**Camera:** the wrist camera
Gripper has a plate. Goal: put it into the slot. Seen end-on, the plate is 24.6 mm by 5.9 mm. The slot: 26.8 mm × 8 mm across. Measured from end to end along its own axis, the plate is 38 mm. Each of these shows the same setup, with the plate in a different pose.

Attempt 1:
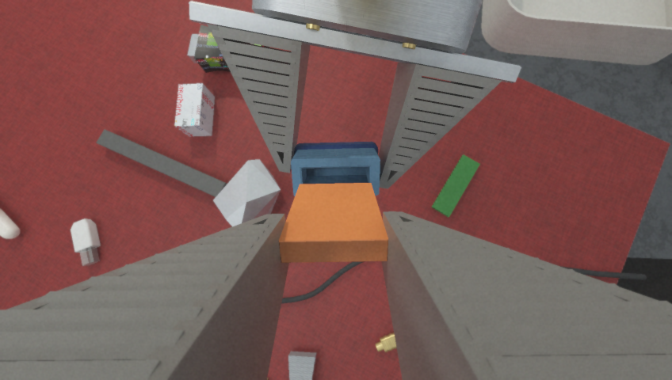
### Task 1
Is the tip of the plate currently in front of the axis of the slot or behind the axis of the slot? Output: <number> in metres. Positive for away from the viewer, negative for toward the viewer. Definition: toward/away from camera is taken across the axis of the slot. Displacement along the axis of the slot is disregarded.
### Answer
0.0000
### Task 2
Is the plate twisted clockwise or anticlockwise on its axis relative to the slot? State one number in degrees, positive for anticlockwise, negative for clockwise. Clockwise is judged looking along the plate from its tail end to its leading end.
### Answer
0
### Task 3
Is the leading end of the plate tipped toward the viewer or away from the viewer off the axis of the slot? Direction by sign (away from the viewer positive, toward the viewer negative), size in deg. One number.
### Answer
0
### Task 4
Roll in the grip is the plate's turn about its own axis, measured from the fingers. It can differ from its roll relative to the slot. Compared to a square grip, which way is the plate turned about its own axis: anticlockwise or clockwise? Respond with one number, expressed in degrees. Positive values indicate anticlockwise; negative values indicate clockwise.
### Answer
0
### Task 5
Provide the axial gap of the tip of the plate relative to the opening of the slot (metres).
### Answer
0.0145 m

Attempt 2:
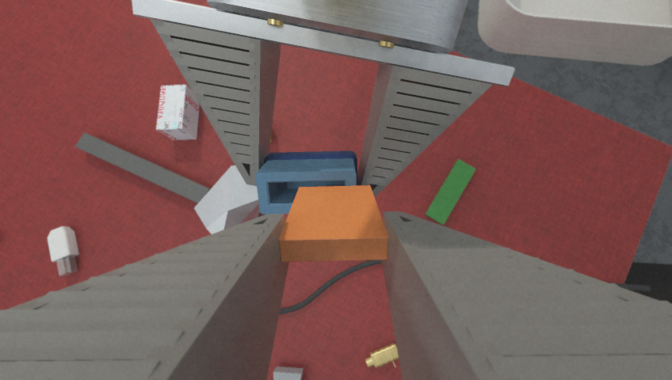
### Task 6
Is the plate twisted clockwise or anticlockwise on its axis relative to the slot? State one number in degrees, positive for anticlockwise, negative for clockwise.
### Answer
0
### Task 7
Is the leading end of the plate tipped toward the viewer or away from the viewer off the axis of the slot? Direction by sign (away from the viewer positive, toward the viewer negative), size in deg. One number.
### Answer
+2
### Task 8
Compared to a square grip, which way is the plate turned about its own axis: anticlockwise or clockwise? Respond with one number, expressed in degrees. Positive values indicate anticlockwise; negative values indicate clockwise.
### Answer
0
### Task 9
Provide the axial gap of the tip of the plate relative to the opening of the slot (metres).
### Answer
0.0003 m

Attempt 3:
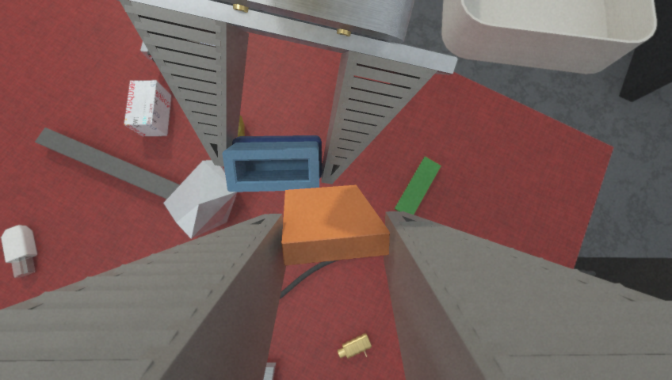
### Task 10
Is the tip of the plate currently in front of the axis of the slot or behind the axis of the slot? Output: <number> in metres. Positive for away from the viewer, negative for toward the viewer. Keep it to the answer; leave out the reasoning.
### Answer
+0.0018
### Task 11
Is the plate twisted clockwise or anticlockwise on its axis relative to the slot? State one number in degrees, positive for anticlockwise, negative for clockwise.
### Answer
+1
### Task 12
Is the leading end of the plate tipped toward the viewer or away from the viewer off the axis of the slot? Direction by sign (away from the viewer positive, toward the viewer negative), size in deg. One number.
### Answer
+3
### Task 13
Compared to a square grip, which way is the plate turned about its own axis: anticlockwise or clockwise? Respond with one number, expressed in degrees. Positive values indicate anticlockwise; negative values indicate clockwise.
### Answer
0
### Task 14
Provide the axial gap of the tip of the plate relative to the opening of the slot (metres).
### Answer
0.0102 m

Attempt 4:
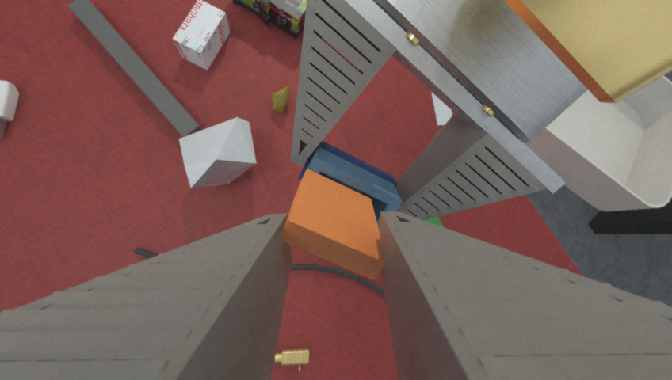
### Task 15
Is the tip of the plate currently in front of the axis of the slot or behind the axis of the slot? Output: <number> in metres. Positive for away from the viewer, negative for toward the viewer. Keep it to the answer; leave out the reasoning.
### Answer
-0.0032
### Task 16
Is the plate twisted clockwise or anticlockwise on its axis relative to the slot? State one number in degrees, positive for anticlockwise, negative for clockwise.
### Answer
0
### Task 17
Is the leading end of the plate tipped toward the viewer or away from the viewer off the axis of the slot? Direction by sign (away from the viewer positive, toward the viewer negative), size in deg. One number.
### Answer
0
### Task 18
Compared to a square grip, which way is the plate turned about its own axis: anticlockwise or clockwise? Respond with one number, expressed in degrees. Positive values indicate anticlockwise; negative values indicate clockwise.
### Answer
-28
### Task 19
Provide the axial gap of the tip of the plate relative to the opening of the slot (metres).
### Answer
0.0002 m
